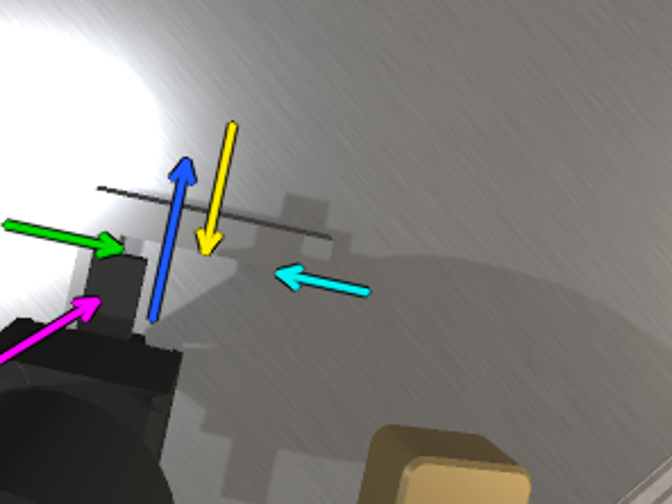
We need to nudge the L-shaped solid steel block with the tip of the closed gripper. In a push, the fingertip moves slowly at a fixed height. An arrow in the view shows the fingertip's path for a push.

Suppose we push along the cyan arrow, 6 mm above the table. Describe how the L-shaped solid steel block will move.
It slides along with almost no turn.
